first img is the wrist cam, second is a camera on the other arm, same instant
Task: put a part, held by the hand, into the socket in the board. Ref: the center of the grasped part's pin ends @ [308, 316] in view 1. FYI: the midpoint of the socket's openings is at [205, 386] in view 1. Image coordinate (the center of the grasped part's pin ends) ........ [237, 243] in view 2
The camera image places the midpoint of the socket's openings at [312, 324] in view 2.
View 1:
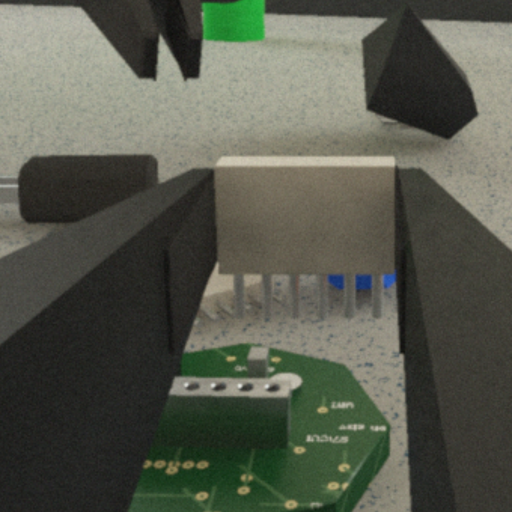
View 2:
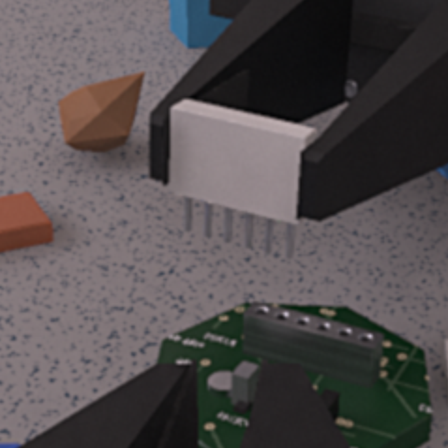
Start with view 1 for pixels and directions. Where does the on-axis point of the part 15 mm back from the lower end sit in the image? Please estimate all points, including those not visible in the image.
[307, 239]
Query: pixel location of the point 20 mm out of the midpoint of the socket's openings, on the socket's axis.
[204, 286]
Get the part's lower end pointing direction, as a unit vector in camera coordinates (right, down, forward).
[0.00, 0.98, 0.20]
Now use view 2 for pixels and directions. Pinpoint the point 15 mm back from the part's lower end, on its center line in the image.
[240, 181]
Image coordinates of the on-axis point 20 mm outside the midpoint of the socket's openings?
[315, 245]
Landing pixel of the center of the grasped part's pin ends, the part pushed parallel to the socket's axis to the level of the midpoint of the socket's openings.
[237, 301]
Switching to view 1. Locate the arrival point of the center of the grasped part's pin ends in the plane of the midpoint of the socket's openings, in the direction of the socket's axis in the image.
[308, 391]
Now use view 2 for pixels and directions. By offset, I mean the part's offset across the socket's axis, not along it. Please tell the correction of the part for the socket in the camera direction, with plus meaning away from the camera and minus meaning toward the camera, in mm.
-9.1 mm
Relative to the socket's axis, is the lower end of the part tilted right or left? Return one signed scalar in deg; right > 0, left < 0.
-2
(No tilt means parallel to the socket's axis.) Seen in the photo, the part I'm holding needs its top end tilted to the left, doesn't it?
Yes
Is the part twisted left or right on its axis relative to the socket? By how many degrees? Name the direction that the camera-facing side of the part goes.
0°
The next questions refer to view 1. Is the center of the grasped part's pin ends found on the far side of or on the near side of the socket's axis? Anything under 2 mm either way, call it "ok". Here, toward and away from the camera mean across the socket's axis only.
Near side
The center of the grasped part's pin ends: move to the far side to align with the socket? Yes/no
Yes
